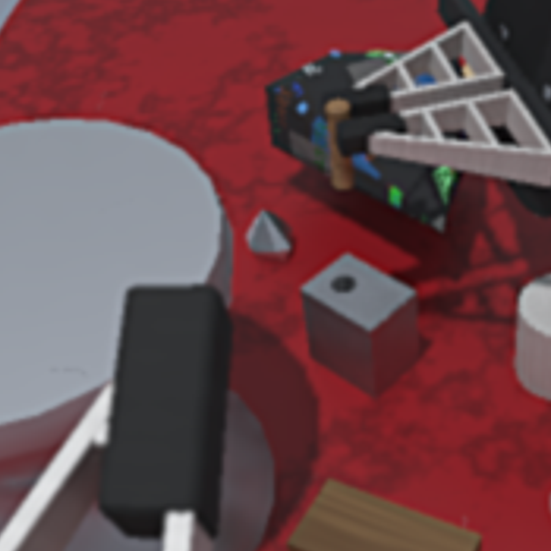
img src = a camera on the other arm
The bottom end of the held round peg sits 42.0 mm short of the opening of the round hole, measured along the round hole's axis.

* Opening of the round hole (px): [343, 284]
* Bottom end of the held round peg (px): [343, 183]
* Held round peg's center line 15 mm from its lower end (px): [340, 144]
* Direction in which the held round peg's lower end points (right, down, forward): [0.03, 0.78, 0.62]
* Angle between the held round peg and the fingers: 93°
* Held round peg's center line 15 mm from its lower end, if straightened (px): [340, 143]
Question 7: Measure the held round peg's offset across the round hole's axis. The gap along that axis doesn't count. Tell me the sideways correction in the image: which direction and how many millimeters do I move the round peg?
Left, 3.1 mm
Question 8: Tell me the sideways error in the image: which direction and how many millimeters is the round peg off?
Right, 3.1 mm
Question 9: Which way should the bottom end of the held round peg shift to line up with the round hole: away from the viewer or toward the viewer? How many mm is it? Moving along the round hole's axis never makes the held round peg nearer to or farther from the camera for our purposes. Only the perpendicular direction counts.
0.5 mm toward
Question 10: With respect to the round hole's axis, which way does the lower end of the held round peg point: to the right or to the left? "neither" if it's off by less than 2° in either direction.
neither
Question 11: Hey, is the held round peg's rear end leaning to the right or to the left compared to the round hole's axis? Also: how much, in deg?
0°
